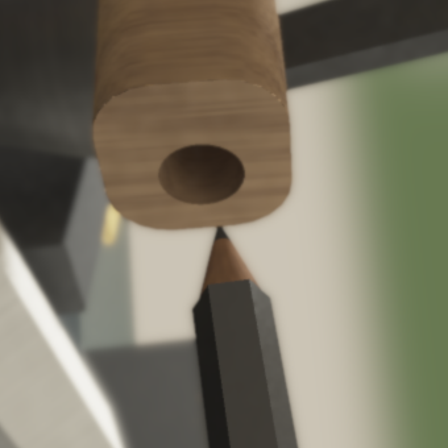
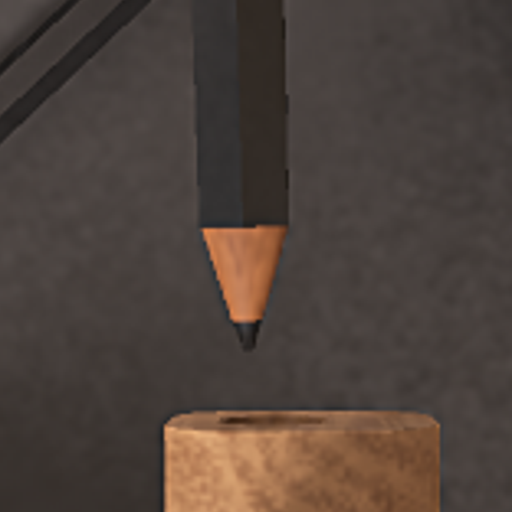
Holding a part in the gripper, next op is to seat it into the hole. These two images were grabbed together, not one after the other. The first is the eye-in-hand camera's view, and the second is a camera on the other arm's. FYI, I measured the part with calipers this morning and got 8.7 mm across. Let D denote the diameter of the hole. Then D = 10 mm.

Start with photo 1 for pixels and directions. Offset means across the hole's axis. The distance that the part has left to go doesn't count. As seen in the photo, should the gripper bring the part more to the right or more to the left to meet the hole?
It should bring it more to the left.
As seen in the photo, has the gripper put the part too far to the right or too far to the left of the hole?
It has put it too far to the right.
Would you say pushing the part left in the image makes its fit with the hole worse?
No
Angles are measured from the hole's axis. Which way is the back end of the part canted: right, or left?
It's canted right.
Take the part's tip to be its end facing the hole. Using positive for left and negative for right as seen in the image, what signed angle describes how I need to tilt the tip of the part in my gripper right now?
-4°
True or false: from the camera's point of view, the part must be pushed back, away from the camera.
False
